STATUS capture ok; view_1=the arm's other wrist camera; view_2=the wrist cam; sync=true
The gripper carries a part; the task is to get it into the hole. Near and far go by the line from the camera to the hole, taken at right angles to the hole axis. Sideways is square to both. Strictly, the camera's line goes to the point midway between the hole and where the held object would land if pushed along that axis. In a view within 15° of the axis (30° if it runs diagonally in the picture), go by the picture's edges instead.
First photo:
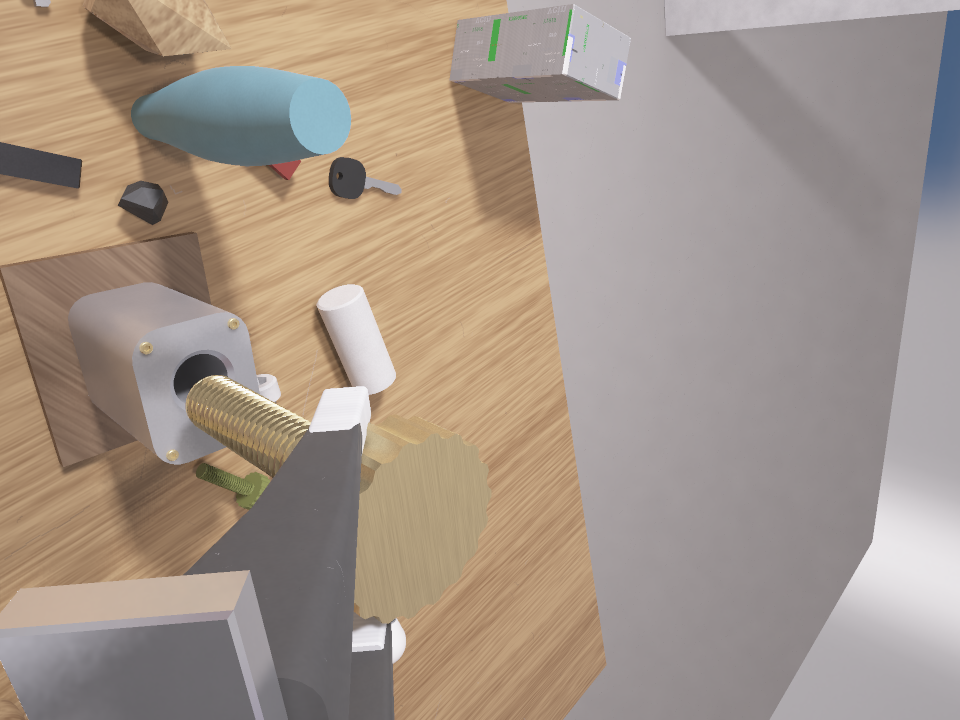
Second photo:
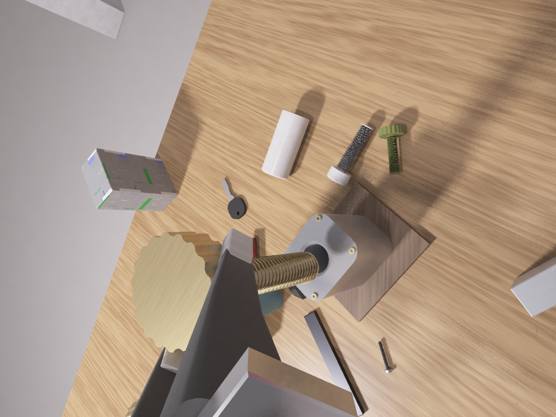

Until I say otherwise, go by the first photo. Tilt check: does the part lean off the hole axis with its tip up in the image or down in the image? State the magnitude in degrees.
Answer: 0°

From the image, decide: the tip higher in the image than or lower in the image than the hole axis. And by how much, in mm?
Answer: 4.4 mm lower

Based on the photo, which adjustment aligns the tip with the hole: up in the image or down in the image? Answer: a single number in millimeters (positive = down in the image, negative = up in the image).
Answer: -4.4
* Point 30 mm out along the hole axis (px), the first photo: (242, 404)

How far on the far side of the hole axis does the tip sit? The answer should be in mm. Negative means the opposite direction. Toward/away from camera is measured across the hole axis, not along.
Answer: -3.6

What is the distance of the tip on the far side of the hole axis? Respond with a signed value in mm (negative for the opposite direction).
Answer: -3.6

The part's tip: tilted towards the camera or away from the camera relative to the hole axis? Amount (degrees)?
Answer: 0°
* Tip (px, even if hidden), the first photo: (212, 401)
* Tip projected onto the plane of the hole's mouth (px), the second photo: (319, 264)
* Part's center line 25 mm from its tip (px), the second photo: (284, 270)
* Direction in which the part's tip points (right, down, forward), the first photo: [-0.71, -0.24, 0.66]
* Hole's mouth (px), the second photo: (314, 258)
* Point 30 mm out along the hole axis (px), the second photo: (290, 262)
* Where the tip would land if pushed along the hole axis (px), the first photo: (189, 387)
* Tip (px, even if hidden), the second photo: (305, 266)
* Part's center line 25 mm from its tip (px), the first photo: (247, 422)
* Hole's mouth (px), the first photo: (203, 381)

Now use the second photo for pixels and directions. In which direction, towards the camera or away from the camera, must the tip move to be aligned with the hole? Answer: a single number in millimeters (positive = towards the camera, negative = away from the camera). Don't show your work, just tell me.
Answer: -3.7

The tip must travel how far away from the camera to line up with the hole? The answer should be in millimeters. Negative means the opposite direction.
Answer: 3.7
